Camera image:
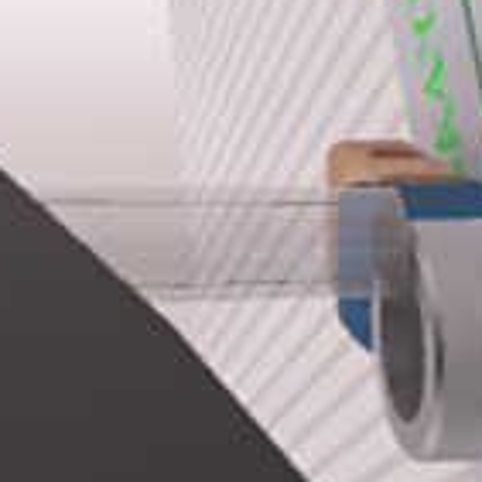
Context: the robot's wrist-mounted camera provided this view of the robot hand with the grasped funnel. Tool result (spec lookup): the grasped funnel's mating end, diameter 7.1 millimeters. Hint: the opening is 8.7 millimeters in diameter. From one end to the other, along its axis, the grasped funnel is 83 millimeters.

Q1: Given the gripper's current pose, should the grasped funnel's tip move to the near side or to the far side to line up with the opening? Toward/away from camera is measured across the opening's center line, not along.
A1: Far side

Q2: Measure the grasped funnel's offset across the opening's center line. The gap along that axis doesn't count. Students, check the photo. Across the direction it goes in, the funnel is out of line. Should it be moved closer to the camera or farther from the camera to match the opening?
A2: Farther

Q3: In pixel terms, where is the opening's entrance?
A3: (401, 341)

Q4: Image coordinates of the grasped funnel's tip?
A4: (395, 240)

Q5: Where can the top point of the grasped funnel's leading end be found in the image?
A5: (392, 188)

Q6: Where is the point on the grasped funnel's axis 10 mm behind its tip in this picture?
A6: (209, 243)

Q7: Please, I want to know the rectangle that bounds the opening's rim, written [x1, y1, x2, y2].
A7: [379, 259, 425, 424]

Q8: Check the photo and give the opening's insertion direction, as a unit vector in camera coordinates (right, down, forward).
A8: [1.00, -0.02, 0.04]

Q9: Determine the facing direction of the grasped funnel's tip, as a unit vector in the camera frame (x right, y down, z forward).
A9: [1.00, -0.01, 0.02]

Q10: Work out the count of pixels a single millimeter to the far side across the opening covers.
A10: 5.1

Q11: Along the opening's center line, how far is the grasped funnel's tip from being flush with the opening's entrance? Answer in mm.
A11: 0.2 mm

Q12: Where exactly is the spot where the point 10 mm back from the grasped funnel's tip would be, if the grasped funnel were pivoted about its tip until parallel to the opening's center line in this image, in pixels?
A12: (210, 246)

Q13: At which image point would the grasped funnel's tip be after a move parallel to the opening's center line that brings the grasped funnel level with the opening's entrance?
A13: (399, 240)

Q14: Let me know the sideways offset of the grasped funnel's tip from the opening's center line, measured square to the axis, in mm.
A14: 5.4

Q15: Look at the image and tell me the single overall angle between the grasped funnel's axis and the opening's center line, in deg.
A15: 2
